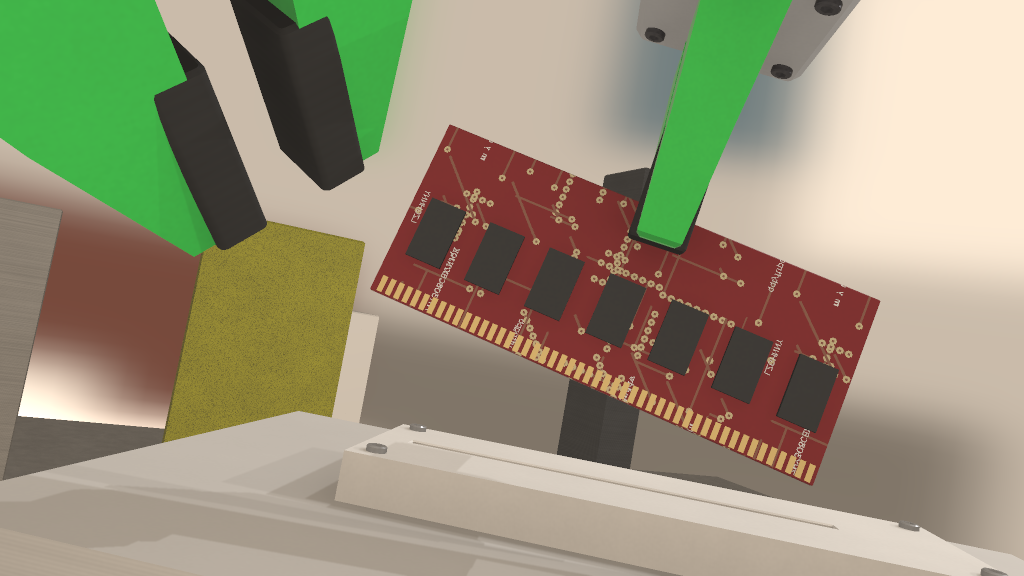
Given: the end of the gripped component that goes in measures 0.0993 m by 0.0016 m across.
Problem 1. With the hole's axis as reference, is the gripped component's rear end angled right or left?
right
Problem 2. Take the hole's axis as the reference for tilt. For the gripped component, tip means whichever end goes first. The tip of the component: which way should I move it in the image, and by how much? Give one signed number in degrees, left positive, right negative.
-13°
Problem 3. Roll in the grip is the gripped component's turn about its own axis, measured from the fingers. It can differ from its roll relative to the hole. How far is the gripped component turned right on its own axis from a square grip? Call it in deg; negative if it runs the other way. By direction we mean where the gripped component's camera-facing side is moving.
1
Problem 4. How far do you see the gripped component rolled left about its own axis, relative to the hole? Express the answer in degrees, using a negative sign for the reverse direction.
-2
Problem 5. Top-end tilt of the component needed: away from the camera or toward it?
The top end needs tilting 7° toward the camera.
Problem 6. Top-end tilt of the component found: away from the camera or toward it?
The top end is tilted 7° away from the camera.
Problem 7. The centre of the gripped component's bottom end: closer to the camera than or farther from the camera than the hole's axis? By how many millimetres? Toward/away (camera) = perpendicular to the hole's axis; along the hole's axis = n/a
25.8 mm closer
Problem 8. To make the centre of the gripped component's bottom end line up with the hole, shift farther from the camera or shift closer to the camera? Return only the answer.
farther
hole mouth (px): [615, 482]
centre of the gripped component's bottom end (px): [582, 384]
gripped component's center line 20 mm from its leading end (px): [619, 297]
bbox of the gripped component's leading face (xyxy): [380, 293, 800, 480]
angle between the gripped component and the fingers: 8 deg
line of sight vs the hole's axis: 80 deg
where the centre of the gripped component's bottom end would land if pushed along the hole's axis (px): [563, 494]
